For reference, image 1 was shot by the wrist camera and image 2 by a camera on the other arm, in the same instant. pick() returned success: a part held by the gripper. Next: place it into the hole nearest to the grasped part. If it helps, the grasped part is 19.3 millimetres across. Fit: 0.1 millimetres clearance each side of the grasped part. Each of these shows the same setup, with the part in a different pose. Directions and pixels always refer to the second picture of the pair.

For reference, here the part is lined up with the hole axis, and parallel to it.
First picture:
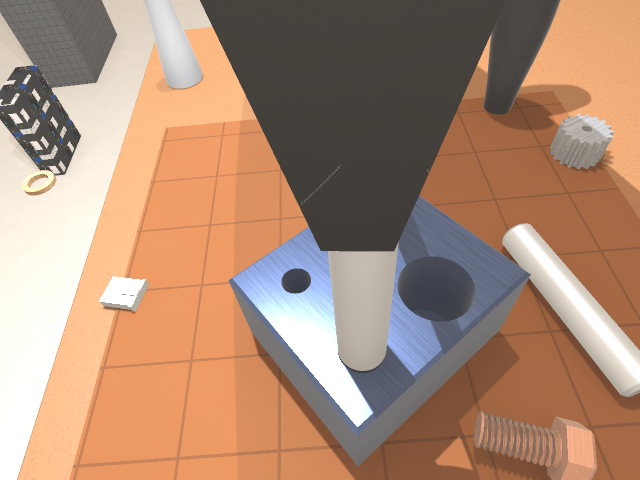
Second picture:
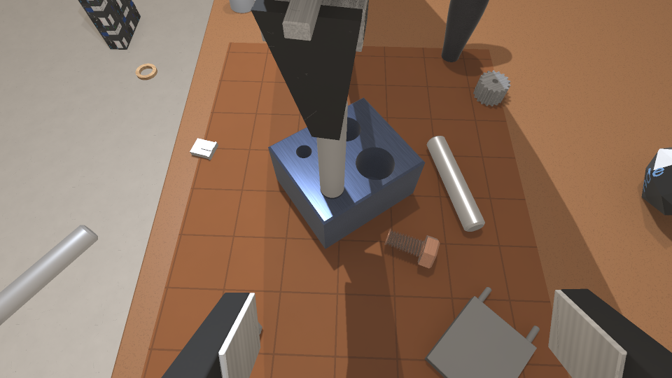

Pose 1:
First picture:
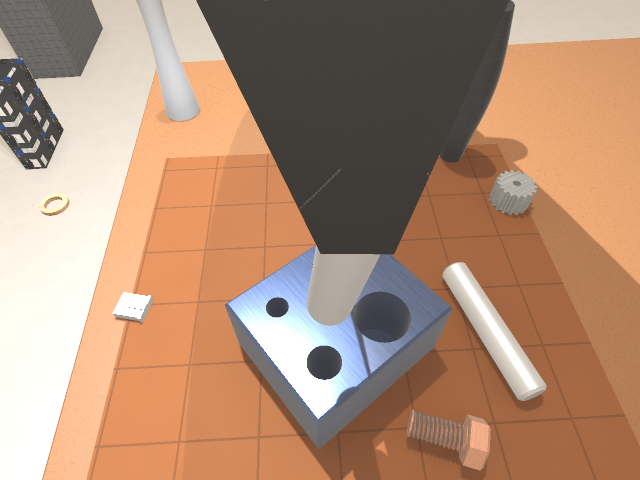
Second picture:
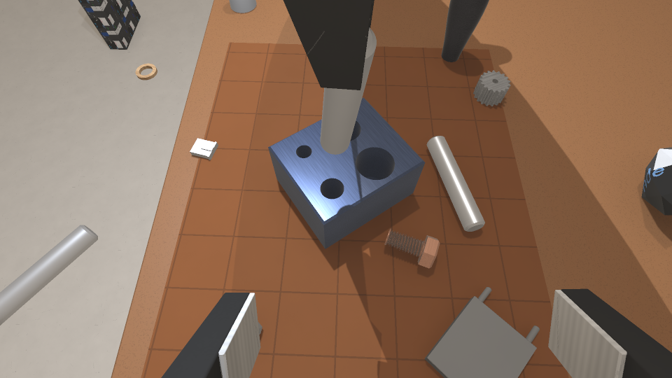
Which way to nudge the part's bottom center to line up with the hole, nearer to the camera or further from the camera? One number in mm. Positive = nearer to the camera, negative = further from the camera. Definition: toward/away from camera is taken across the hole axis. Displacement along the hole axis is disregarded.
-0.7
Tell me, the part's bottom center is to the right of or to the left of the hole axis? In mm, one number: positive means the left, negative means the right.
-2.1
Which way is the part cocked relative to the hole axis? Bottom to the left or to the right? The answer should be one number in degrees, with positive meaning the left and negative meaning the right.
4
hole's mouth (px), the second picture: (332, 188)
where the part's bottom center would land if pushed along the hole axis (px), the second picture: (334, 189)
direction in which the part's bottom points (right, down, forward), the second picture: [-0.07, 0.28, 0.96]

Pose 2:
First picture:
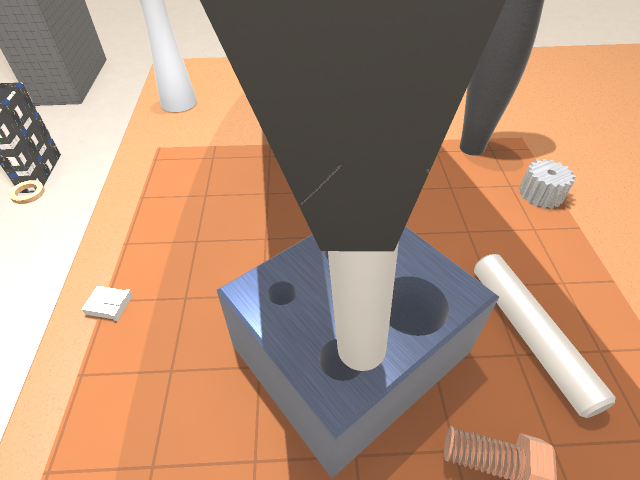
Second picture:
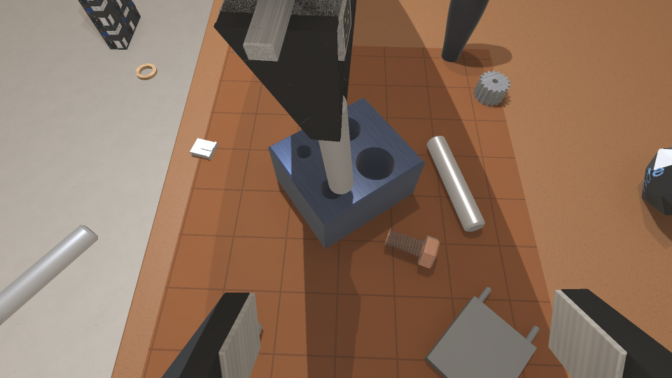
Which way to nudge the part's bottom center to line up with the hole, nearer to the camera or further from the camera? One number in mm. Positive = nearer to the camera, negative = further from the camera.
-2.4
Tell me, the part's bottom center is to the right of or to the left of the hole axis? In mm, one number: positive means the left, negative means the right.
-7.2
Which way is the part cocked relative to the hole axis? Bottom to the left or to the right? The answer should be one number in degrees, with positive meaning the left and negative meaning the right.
-5
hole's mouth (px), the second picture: (332, 188)
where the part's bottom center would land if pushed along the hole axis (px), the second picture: (341, 191)
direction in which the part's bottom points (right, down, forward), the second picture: [0.08, 0.42, 0.91]
